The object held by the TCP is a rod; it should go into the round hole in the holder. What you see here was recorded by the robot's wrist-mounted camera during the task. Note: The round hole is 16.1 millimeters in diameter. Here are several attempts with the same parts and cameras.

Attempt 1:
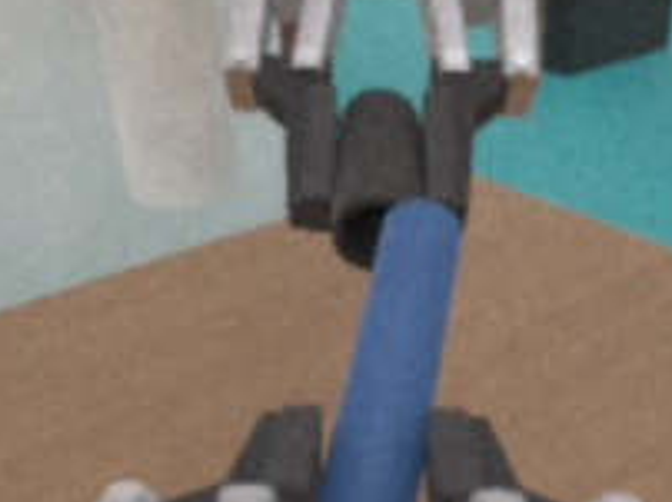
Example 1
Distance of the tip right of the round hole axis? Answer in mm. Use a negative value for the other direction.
10
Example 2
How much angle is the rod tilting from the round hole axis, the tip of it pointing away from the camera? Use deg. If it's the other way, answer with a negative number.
-4
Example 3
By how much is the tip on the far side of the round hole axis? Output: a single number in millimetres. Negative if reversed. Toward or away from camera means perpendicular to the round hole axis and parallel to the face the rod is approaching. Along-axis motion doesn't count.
-5

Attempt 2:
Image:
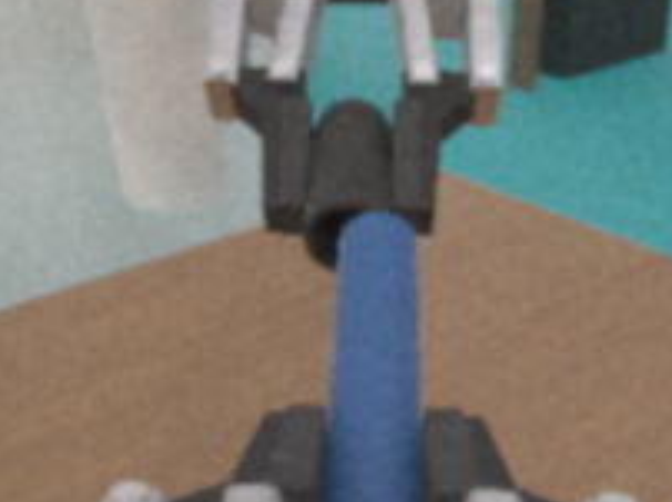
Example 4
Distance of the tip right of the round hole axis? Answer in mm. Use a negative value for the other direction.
7
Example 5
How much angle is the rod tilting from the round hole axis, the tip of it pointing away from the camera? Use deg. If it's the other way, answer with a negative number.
0
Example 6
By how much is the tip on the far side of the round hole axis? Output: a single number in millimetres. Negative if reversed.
-8

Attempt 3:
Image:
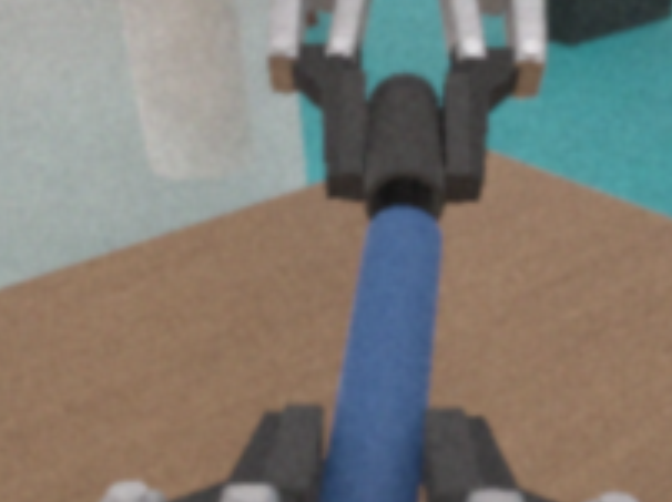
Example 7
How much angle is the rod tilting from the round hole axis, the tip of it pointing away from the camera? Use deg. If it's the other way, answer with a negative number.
0
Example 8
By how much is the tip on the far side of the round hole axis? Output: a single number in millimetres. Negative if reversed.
-15
